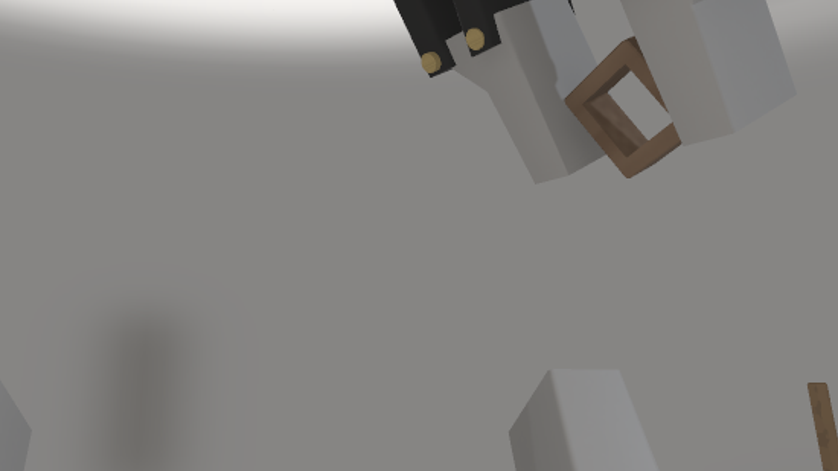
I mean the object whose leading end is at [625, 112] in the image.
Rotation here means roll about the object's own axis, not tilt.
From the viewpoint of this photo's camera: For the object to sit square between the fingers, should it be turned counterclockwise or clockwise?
clockwise
